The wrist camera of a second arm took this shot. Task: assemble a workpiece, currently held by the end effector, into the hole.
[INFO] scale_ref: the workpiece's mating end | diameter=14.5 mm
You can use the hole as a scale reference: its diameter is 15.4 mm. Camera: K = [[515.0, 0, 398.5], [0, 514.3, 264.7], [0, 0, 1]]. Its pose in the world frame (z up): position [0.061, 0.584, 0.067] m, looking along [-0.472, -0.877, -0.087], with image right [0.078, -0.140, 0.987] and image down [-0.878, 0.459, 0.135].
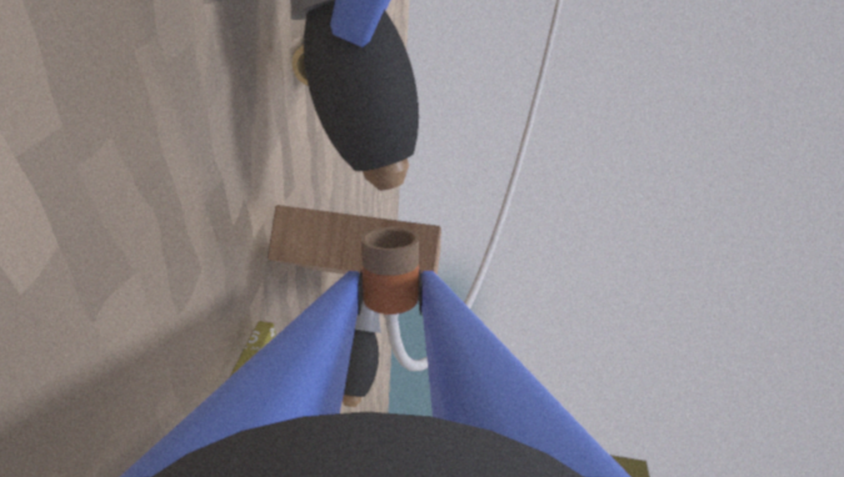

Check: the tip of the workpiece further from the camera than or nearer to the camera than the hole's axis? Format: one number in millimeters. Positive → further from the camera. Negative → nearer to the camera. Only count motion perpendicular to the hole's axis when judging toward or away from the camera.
0.4
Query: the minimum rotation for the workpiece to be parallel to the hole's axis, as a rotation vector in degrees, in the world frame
[0, -16, 3]
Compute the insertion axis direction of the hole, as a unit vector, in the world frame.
[-1.00, 0.02, 0.08]
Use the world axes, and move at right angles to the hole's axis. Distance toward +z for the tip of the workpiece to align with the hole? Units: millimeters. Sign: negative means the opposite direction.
-0.3
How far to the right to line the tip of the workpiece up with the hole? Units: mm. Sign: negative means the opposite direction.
-0.4
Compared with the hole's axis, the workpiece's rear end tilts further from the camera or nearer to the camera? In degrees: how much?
6° further
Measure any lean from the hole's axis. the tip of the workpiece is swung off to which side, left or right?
right
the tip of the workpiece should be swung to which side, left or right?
left
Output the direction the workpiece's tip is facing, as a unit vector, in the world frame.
[-0.93, 0.08, 0.35]
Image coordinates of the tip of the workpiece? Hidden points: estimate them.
(391, 186)
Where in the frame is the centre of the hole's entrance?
(390, 237)
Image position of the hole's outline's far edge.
(390, 228)
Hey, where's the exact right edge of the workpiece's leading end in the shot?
(403, 182)
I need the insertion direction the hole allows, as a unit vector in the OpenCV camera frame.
[0.00, 0.89, 0.45]
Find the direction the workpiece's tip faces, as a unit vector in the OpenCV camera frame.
[0.27, 0.90, 0.34]
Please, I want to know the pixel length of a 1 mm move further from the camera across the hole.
1.2
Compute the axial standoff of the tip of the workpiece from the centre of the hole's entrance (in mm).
17.5
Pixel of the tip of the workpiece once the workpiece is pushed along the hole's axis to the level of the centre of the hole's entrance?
(391, 237)
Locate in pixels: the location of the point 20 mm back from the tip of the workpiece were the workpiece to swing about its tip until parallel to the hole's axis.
(390, 121)
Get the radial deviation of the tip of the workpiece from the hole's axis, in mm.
0.6
